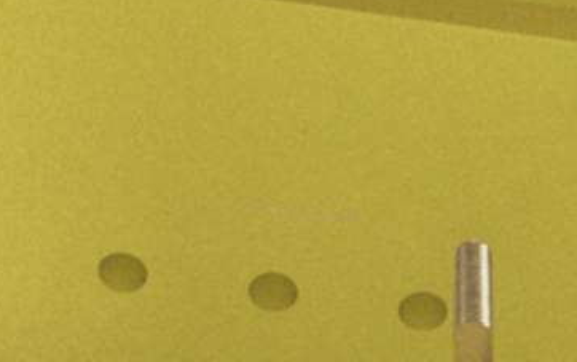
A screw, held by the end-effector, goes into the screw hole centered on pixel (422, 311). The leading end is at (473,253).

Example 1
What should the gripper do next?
Move the screw 5.2 mm to the left and 10.0 mm further from the camera. Then push it straight in.
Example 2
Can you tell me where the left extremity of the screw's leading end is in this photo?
(454,253)
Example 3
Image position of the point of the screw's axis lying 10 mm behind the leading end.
(473,317)
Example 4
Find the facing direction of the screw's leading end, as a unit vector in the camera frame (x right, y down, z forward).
[0.02, -0.41, 0.91]
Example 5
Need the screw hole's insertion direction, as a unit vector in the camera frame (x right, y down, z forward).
[0.02, -0.41, 0.91]
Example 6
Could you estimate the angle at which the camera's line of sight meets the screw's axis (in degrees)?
37
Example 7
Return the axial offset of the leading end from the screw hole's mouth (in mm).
2.8
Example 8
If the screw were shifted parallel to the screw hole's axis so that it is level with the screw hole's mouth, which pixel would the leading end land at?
(473,237)
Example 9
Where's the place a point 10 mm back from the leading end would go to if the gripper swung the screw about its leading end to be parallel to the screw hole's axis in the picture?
(473,317)
